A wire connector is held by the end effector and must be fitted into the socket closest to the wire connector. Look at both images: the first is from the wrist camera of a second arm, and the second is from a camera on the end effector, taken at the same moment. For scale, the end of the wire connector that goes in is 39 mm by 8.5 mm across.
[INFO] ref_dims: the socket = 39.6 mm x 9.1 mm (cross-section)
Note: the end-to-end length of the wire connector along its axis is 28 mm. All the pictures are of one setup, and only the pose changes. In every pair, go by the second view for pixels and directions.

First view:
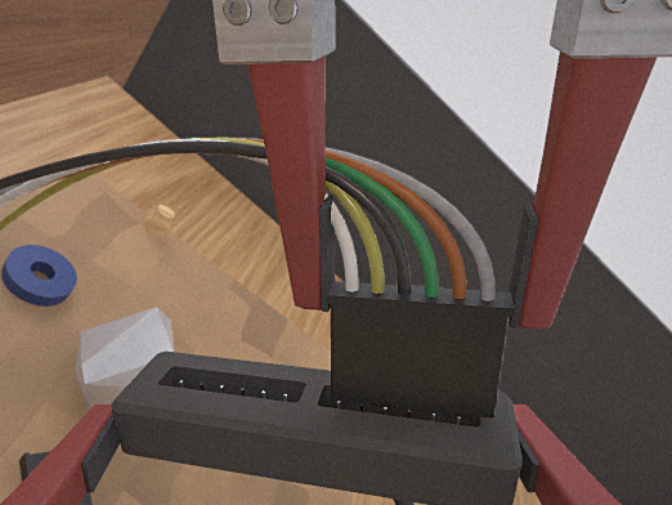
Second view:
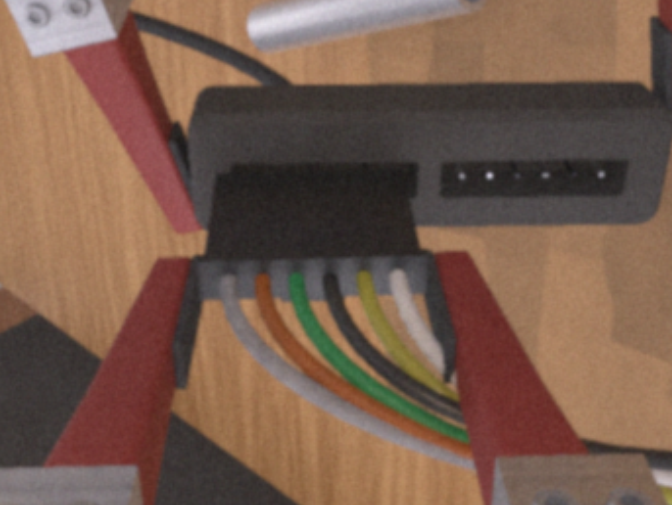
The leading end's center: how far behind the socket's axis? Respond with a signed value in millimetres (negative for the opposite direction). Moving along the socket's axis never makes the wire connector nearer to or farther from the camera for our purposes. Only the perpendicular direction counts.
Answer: 0.0
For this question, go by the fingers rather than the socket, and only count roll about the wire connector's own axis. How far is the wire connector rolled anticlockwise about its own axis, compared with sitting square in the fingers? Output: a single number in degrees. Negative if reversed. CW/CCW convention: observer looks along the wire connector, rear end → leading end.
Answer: 0
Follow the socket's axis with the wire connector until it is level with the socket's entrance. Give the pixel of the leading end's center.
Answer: (309, 182)
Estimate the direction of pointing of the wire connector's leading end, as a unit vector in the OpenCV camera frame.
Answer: [-0.02, -0.48, 0.87]

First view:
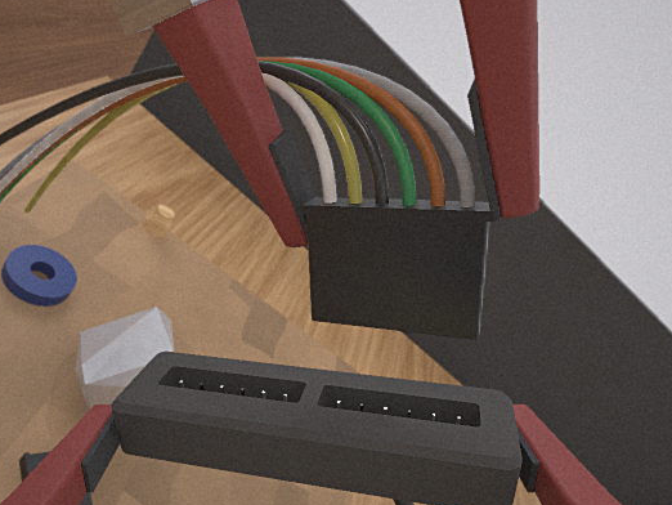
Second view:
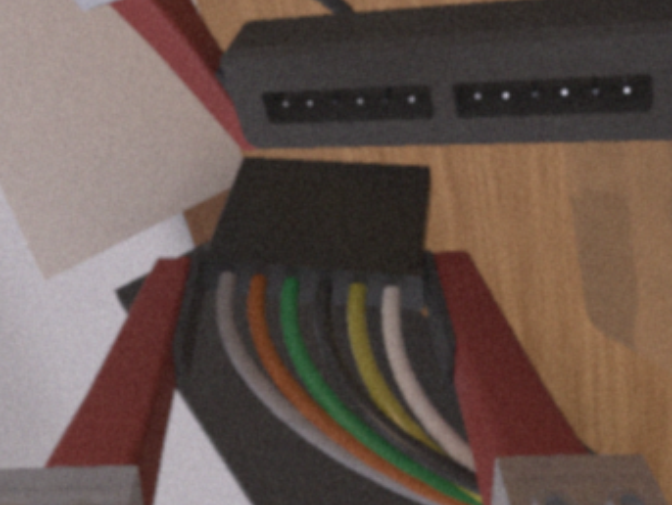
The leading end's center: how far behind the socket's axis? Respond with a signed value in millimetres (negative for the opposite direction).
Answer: 1.3
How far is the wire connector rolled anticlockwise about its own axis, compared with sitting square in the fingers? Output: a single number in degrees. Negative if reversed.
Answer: 6
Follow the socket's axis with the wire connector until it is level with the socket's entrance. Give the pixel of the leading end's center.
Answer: (357, 114)
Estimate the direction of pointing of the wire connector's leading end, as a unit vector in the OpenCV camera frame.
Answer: [0.19, -0.62, 0.76]

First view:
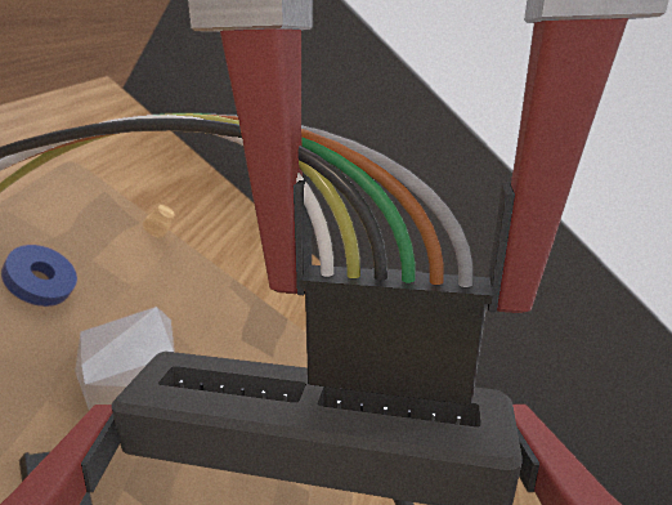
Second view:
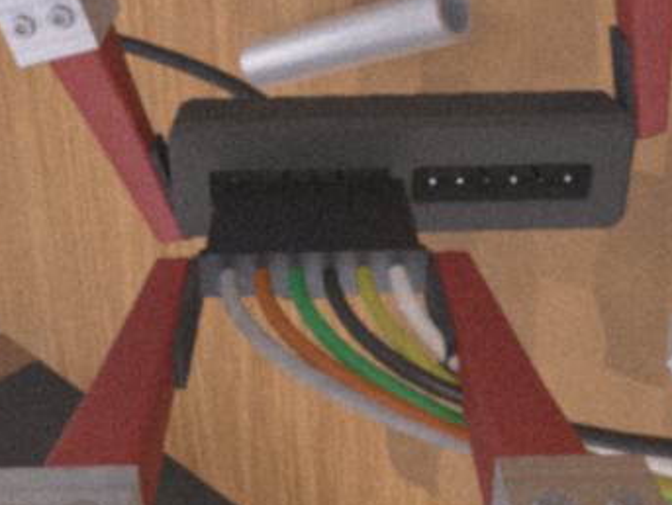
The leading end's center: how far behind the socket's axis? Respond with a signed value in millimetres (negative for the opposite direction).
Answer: -1.1
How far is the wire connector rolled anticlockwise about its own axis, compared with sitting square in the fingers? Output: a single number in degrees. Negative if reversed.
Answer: 0
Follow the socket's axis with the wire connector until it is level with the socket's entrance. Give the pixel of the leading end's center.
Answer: (311, 182)
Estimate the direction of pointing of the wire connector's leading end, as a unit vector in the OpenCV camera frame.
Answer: [-0.01, -0.38, 0.93]

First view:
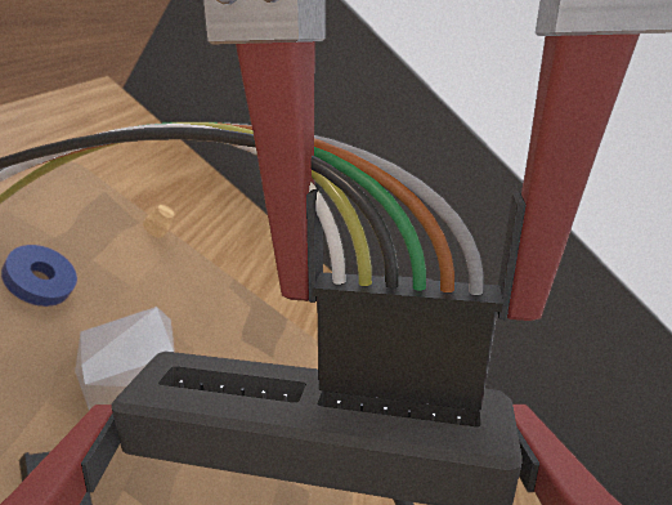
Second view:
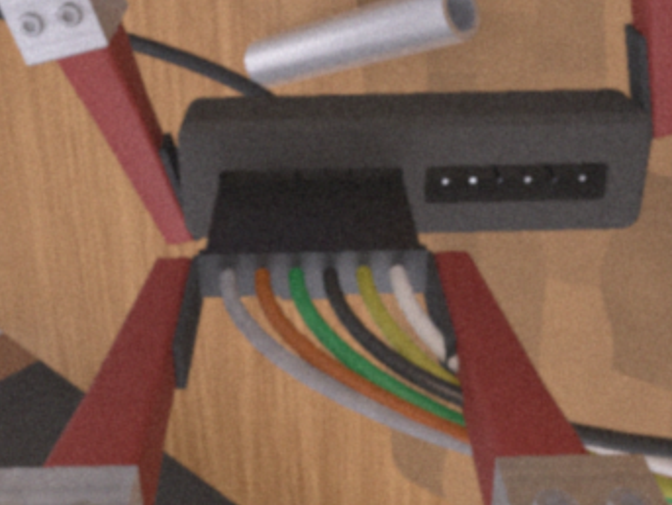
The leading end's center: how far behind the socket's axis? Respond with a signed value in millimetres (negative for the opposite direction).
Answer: 0.0
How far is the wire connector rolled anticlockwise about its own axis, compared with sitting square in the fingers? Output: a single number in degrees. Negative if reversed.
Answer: 0
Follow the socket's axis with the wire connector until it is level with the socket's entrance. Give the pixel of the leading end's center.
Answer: (311, 187)
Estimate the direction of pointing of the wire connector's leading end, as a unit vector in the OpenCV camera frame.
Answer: [-0.01, -0.38, 0.93]

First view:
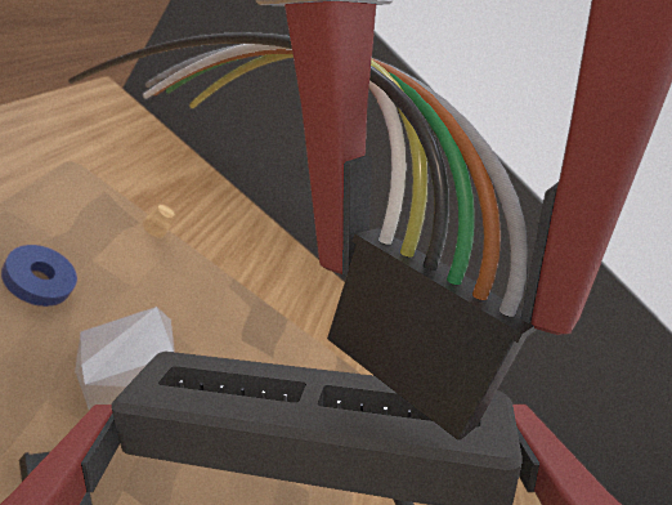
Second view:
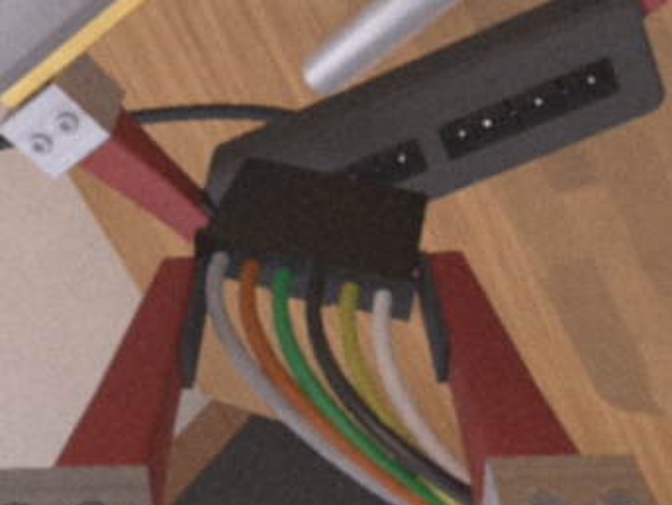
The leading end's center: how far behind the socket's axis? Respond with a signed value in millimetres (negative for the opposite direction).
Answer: -5.7
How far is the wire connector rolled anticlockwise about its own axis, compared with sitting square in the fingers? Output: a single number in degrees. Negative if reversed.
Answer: -6
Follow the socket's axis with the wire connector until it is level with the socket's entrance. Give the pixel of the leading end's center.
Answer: (331, 165)
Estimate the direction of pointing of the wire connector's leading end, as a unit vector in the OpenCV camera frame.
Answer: [0.23, -0.46, 0.86]
